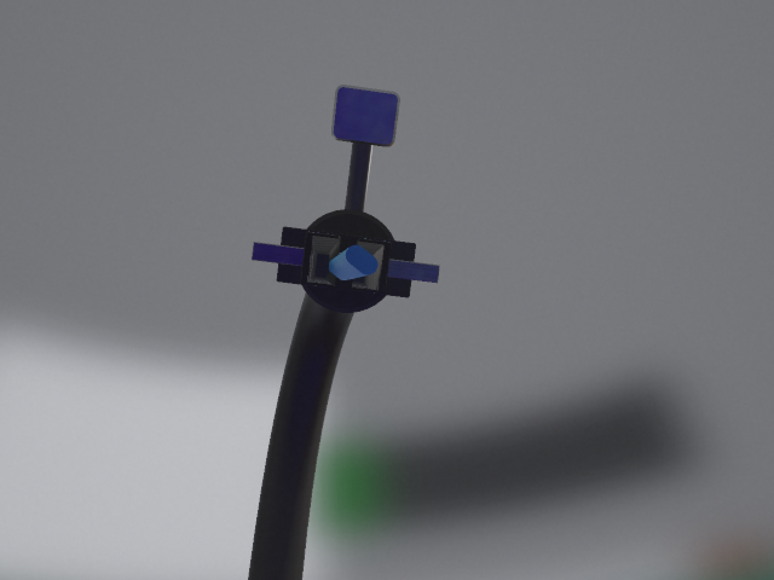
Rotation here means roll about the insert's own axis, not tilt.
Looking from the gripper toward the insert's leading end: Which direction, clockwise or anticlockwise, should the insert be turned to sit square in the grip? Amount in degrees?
31° clockwise
